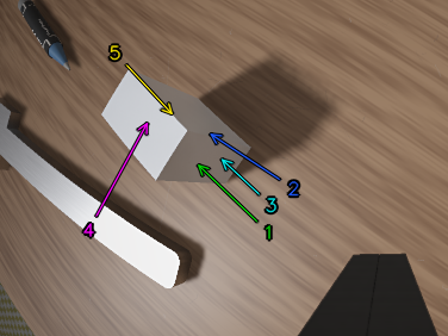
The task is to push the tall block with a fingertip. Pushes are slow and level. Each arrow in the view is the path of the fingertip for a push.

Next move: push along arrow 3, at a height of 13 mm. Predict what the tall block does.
It slides along with almost no turn.
